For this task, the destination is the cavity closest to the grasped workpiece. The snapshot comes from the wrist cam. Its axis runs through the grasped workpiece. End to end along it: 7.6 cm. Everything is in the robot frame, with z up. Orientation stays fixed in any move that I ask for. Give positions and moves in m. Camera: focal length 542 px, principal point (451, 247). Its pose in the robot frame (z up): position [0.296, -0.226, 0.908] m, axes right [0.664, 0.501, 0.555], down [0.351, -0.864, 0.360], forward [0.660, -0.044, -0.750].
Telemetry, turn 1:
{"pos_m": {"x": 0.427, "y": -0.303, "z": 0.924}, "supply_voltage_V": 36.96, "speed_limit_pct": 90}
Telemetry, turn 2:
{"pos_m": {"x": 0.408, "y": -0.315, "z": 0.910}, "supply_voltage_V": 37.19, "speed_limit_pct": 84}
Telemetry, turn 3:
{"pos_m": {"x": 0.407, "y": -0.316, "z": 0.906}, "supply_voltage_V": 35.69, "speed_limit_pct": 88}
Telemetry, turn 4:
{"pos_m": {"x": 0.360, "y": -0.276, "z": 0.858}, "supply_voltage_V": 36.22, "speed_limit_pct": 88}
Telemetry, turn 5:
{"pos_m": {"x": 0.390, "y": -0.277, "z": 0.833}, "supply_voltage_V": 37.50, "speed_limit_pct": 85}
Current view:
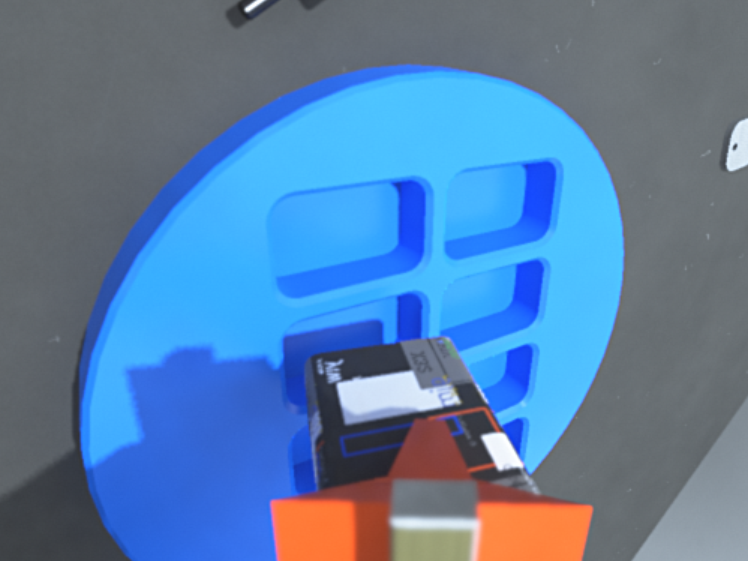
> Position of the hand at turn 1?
{"x": 0.427, "y": -0.303, "z": 0.924}
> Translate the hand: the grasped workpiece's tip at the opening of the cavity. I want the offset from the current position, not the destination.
{"x": 0.000, "y": 0.001, "z": -0.015}
